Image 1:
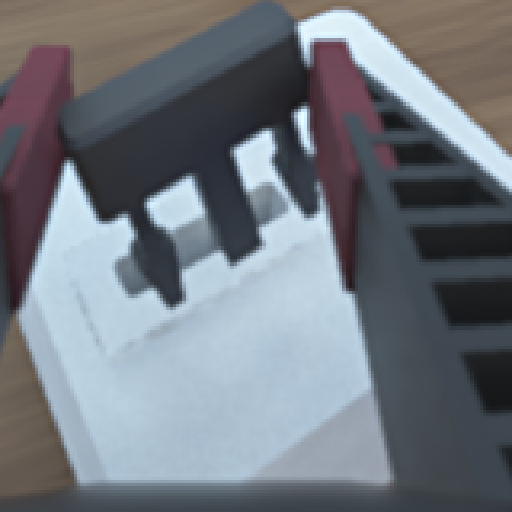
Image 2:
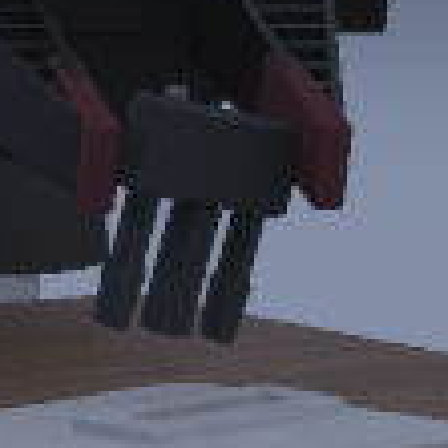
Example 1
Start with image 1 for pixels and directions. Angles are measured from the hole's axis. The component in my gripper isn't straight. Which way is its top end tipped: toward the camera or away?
Away from the camera.
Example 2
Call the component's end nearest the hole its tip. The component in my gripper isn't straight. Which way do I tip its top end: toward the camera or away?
Toward the camera.
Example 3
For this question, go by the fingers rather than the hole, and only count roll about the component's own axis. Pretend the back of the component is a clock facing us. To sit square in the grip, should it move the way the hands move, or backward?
It should move the way the hands move, 25°.
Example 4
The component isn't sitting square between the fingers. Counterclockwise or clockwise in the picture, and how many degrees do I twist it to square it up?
Clockwise, 25°
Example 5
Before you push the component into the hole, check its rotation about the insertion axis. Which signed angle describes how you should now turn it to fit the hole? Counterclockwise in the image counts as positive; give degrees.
+3°
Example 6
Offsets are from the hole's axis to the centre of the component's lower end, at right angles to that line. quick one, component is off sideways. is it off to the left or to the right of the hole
to the right
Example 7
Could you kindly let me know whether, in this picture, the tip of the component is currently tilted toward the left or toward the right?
The tip is tilted toward the right.
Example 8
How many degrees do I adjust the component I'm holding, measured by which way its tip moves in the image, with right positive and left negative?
-15°
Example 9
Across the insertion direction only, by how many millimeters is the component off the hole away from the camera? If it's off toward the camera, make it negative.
-8.4 mm
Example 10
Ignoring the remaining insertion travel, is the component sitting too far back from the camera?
No.
